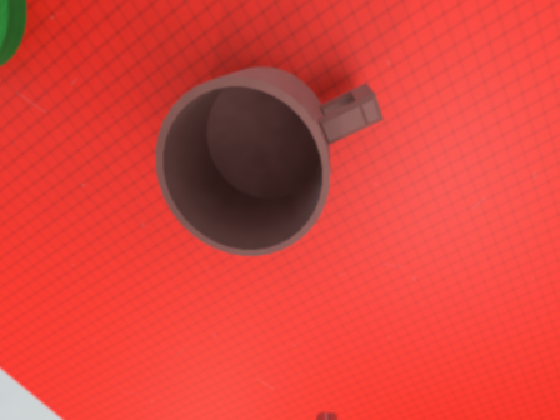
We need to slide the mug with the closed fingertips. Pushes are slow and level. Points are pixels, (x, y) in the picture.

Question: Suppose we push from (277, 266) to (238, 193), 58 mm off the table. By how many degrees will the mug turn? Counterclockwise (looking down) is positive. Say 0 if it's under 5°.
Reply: -16
